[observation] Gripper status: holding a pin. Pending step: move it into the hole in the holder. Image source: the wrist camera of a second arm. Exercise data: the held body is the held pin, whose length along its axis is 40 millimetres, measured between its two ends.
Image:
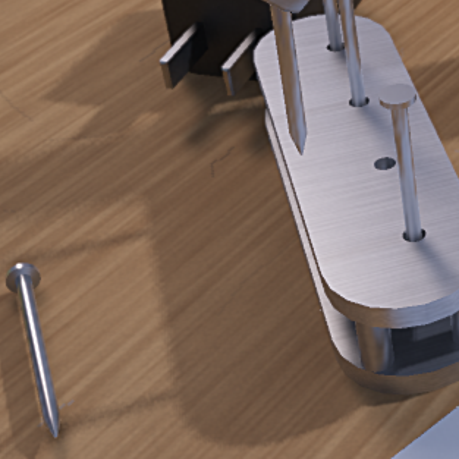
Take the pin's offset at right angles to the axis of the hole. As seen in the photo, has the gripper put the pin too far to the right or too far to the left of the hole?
It has put it too far to the left.
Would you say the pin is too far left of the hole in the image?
Yes
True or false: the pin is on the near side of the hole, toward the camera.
True
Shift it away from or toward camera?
Away
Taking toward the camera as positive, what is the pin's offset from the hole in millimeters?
29.0 mm
